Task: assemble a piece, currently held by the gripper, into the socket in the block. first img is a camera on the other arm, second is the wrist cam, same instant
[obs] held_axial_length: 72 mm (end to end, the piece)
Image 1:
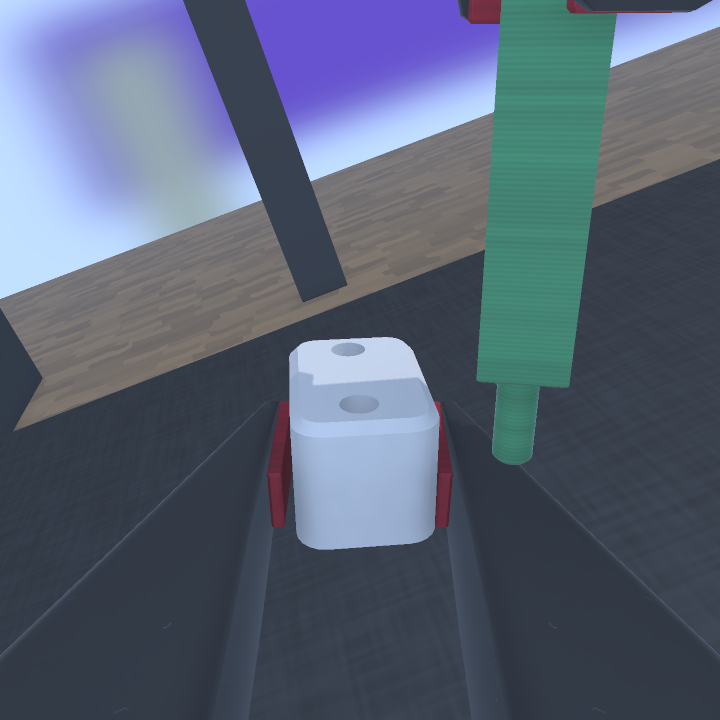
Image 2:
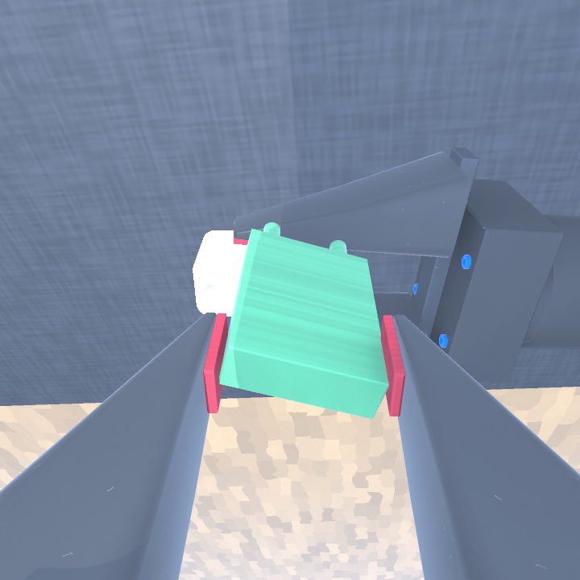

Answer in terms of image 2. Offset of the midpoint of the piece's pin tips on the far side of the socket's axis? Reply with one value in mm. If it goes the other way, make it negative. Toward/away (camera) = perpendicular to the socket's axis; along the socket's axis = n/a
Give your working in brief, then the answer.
Image 2: tip at (305, 238), socket at (245, 292)
Image 1: tip at (510, 417), socket at (353, 374)
Let g be the gap along the axis, d the offset away from image 2's camera, and s the offset to the right in image 2
s ≈ 18.2 mm
In image 2 it looks -21.3 mm out along the axis: 0.54 g + 0.84 d - 0.07 s = -21.3
In image 1 it looks -7.0 mm out along the axis: 0.9 g + 0.01 d - 0.43 s = -7.0
Solving: g = 1.2 mm, d = -24.6 mm
=> -24.6

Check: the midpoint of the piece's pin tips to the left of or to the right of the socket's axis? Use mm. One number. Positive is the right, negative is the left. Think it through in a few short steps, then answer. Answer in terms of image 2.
Tip at (305, 238), socket at (245, 292)
Gap along the axis ≈ 1.4 mm
Pushed straight in, it lands at (305, 236)
Its miss has a component of 53.4 px to the right
Scale that way ≈ 2.93 px/mm
Offset = 53.4 / 2.93 = 18.2 mm
=> 18.2

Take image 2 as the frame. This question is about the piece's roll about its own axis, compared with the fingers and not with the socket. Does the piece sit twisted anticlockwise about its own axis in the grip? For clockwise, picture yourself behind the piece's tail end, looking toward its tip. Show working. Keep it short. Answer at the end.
Across its tip, its midline runs from (264, 227) to (345, 248)
Square in the fingers, that would run from (263, 237) to (347, 238)
So it's rolled about 16° clockwise
=> No

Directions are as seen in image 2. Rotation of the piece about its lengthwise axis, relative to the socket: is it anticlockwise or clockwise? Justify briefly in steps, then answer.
Across its tip, its midline runs from (264, 227) to (345, 248)
Matched to the socket, that would run from (263, 237) to (347, 238)
So it's rolled about 16° clockwise
=> Clockwise

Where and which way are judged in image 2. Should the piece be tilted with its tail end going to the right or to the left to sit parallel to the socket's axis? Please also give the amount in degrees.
0°

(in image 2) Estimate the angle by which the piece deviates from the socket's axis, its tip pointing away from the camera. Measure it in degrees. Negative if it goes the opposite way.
0
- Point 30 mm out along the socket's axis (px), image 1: (350, 206)
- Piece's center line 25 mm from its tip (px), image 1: (524, 259)
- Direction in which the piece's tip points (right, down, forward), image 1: [0.01, 0.91, 0.42]
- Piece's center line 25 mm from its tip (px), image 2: (304, 276)
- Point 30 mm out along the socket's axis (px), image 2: (235, 344)
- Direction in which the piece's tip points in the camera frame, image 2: [0.03, -0.52, 0.85]
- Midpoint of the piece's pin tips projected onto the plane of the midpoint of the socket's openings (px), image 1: (509, 425)
